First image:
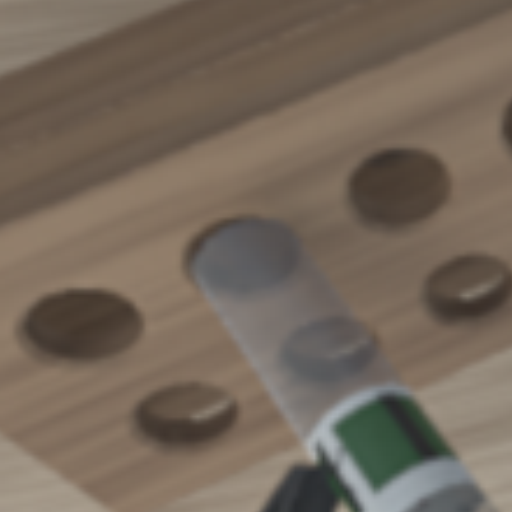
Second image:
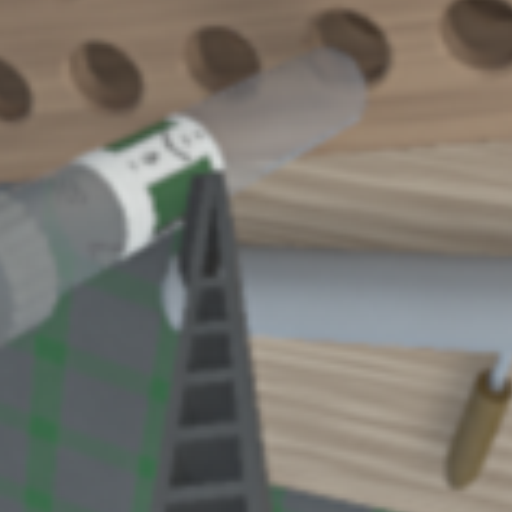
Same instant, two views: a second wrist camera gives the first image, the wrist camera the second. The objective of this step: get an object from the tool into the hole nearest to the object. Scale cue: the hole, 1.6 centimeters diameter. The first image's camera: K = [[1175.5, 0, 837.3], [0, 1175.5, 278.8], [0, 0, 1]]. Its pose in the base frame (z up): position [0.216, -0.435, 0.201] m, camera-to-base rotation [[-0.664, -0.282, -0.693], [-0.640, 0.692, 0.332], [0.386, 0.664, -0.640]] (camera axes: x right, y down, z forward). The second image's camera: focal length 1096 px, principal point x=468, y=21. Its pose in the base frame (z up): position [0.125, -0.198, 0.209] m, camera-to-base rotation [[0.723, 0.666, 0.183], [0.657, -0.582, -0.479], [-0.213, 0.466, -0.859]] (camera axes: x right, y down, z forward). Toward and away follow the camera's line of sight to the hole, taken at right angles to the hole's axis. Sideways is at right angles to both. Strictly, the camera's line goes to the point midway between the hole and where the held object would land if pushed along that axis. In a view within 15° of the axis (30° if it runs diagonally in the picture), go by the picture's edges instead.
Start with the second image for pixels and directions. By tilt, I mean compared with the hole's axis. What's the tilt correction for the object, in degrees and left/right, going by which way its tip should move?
20° left
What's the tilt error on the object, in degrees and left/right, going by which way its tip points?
20° right
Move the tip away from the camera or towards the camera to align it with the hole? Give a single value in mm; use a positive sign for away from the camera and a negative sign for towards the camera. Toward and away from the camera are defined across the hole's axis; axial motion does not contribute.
-4.9
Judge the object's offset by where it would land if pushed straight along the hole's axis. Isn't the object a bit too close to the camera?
No
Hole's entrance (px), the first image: x=246, y=260
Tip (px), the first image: x=243, y=252
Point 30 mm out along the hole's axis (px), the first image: x=259, y=396
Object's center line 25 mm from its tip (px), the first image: x=319, y=361
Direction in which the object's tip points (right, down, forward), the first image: [-0.65, -0.65, 0.40]
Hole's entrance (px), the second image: x=345, y=51
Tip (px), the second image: x=335, y=85
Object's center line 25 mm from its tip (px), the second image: x=244, y=132
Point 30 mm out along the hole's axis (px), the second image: x=288, y=141
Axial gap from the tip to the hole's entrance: 4.1 mm
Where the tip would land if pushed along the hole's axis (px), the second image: x=342, y=74
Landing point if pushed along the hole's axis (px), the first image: x=241, y=235
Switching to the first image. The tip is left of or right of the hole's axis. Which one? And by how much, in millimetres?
0.3 mm left
